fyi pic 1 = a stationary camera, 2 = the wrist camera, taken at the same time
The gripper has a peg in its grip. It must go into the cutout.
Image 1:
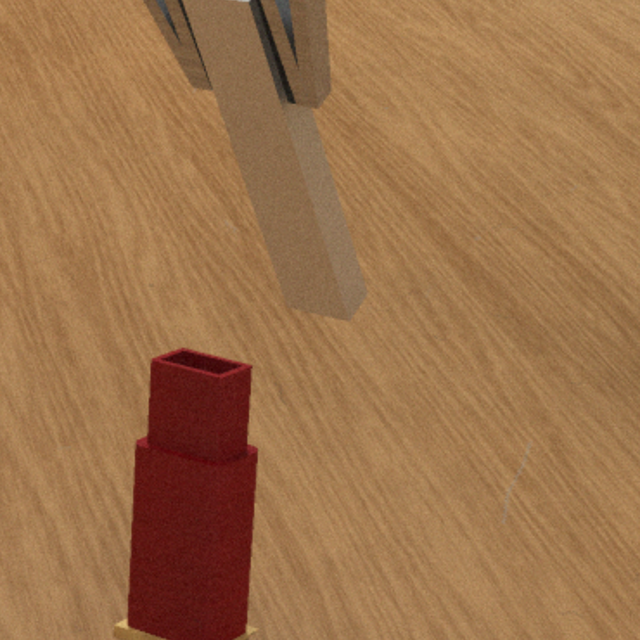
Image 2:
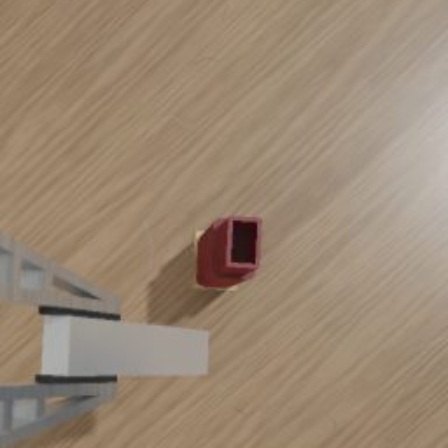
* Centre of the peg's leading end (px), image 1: (327, 300)
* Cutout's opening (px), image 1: (201, 362)
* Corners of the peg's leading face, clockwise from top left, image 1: (305, 280), (368, 293), (349, 321), (287, 307)
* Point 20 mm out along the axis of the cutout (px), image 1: (207, 253)
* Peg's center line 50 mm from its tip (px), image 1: (250, 62)
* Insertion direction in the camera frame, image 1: [-0.06, 0.95, 0.30]
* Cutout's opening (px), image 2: (244, 242)
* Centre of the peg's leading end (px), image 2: (197, 352)
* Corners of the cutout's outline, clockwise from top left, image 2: (232, 220), (257, 221), (255, 264), (230, 262)
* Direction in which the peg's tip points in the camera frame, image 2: [0.54, 0.08, 0.84]
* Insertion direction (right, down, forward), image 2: [-0.01, 0.06, 1.00]
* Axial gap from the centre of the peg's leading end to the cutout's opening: 21.4 mm
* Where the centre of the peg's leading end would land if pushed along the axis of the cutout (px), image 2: (187, 351)
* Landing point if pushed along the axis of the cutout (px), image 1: (318, 425)
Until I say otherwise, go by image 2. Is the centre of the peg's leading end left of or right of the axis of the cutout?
Left
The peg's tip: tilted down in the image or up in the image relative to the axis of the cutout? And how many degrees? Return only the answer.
Down, 2°
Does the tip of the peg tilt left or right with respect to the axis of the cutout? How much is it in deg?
Right, 33°
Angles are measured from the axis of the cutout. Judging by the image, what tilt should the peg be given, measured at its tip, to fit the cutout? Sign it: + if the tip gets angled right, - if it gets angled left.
-33°
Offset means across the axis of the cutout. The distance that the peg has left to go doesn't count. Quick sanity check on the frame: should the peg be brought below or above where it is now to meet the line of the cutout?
Above
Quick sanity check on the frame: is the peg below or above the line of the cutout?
Below
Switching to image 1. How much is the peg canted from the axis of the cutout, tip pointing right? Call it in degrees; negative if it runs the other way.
17
